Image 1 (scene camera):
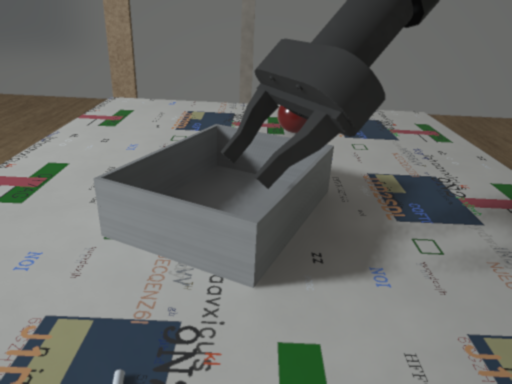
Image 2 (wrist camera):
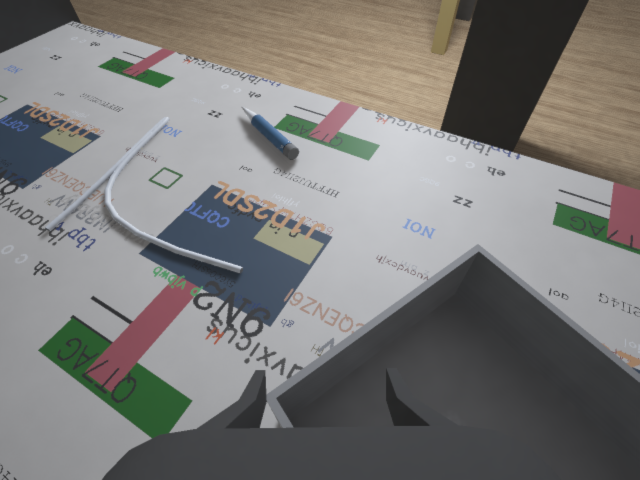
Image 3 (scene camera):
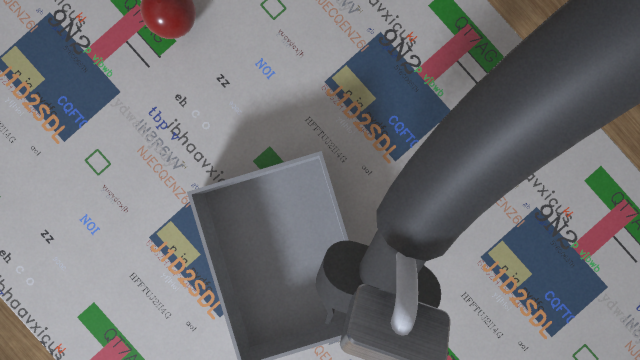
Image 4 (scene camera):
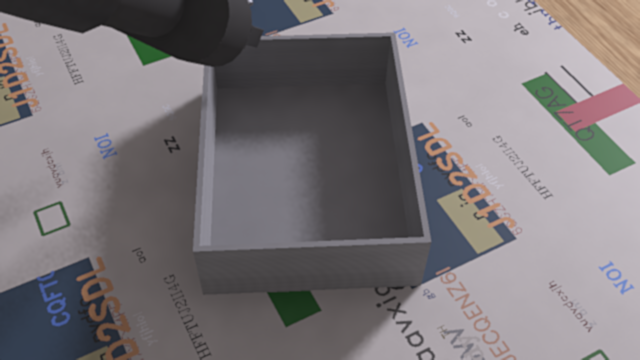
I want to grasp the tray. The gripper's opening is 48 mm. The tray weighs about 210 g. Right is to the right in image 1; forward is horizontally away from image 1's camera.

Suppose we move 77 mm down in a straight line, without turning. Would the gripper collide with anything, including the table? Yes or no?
Yes
